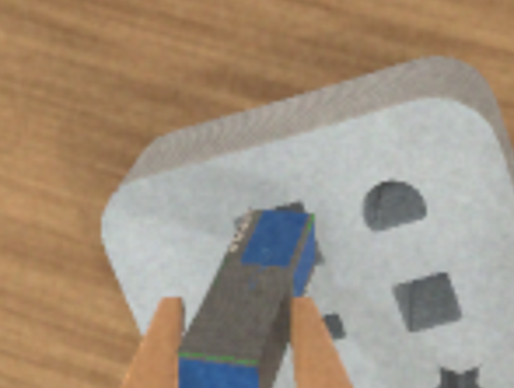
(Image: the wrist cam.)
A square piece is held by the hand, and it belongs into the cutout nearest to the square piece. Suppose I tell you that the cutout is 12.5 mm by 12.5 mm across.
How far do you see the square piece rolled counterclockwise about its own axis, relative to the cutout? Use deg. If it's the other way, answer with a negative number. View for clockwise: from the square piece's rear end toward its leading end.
-20
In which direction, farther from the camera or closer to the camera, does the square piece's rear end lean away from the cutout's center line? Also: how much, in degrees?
4° farther
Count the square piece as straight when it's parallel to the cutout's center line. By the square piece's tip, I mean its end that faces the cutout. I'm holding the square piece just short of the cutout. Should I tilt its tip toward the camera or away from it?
Away from the camera.
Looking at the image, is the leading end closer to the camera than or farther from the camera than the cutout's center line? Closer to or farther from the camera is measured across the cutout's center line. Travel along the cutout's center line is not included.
Closer
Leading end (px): [281, 240]
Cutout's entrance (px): [279, 241]
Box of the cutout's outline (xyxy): [232, 200, 325, 280]
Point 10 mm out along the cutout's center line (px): [270, 267]
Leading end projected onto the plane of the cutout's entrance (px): [287, 222]
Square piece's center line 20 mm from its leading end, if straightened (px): [262, 296]
